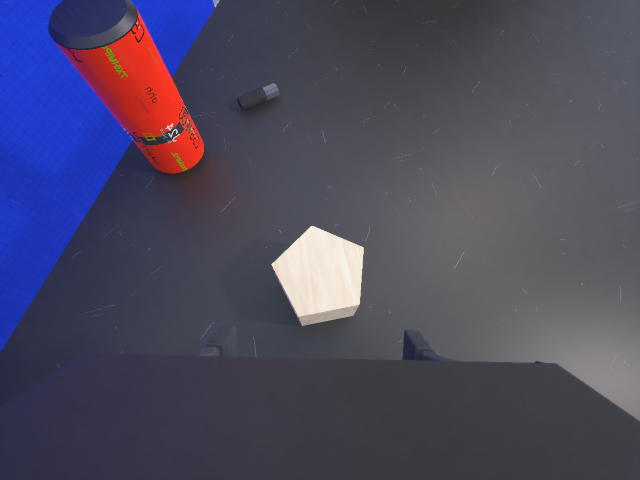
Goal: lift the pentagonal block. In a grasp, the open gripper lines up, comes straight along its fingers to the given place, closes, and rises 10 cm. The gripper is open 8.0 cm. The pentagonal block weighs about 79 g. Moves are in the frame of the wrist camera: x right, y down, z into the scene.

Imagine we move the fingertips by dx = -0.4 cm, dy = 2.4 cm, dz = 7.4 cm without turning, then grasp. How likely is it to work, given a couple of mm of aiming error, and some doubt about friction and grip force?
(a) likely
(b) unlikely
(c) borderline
b

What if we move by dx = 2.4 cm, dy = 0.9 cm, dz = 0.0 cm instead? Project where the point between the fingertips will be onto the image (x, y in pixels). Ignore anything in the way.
[369, 364]

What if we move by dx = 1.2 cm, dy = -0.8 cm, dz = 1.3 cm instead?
[343, 320]

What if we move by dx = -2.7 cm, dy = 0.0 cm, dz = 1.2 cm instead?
[268, 337]

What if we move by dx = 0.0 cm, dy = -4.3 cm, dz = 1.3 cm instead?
[319, 253]

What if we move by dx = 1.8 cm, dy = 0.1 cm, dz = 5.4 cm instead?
[347, 319]

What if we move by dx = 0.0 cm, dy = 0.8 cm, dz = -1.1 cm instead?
[319, 370]

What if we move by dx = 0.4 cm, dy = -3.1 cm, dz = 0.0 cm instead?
[327, 279]

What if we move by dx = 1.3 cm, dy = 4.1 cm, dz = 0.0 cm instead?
[345, 430]
